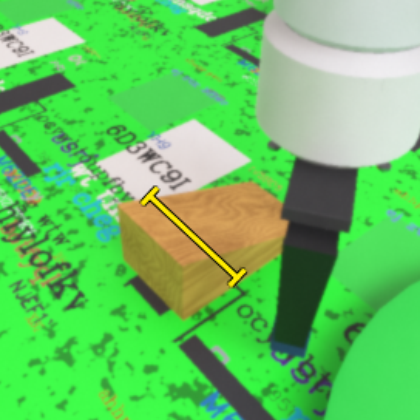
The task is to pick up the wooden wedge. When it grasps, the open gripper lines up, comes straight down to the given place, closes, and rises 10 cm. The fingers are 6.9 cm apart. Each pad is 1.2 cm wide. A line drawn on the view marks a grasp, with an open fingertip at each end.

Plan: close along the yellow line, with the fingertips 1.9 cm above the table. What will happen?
It's held firmly, and lifts cleanly.
